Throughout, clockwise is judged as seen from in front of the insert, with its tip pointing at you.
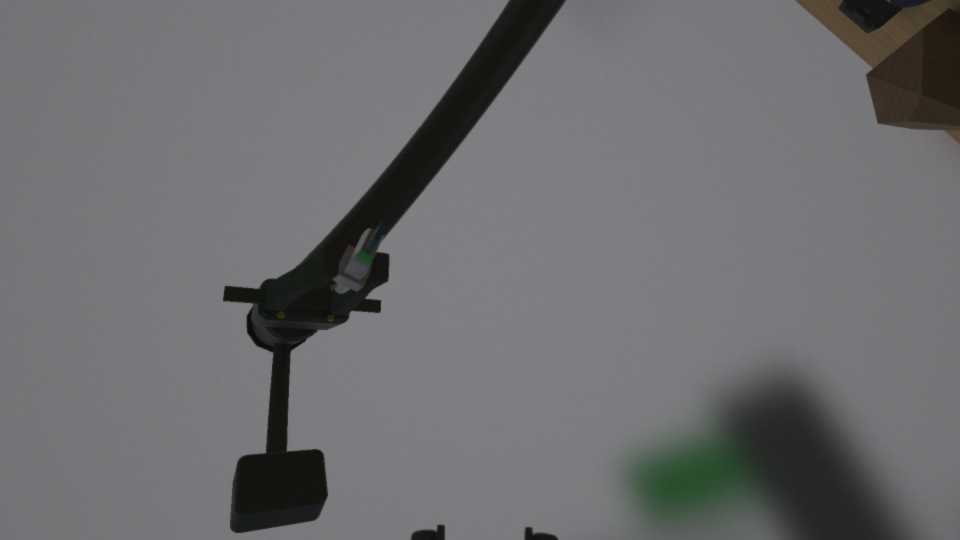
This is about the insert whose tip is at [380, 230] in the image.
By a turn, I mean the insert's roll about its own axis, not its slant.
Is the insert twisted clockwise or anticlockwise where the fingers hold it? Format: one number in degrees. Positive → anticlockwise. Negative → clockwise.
-22
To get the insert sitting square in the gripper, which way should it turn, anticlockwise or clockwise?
Anticlockwise
